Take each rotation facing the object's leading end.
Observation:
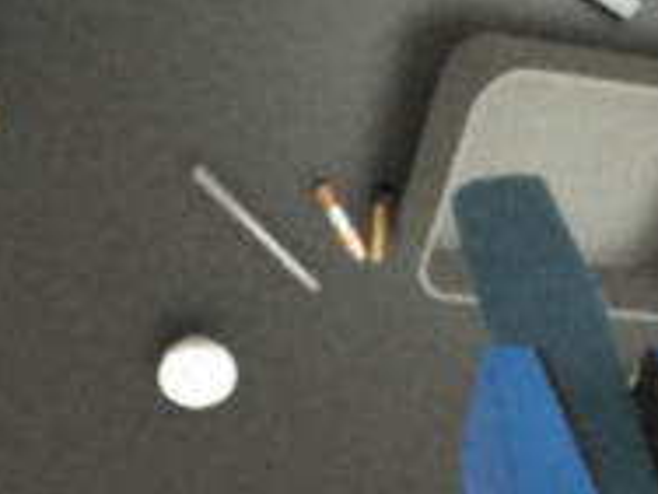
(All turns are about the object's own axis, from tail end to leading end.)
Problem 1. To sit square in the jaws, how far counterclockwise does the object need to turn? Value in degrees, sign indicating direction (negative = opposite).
+10
